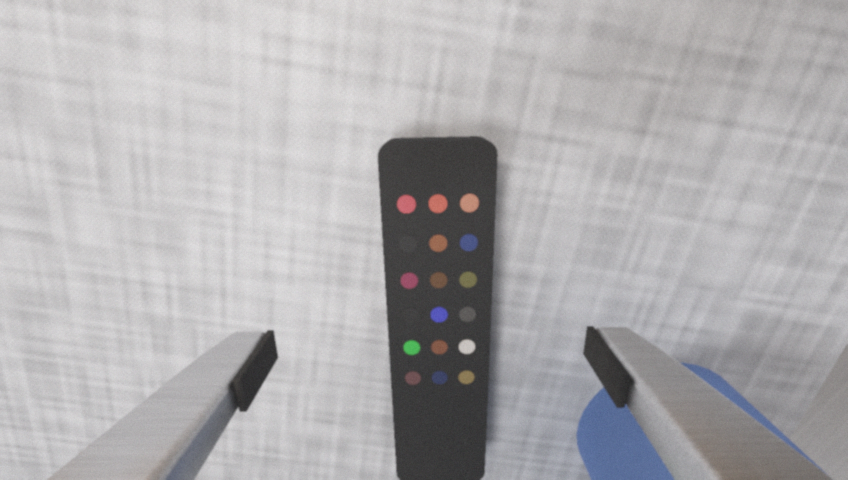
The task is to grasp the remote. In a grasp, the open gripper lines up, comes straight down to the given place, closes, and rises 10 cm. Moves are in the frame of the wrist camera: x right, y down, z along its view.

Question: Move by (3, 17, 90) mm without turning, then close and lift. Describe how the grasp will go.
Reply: It's held firmly, and lifts cleanly.

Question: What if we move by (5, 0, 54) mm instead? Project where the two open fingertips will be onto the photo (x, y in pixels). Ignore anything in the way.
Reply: (350, 301) and (534, 299)

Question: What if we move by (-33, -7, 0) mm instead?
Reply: (117, 310) and (423, 306)

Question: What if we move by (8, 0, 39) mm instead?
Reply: (352, 309) and (559, 307)
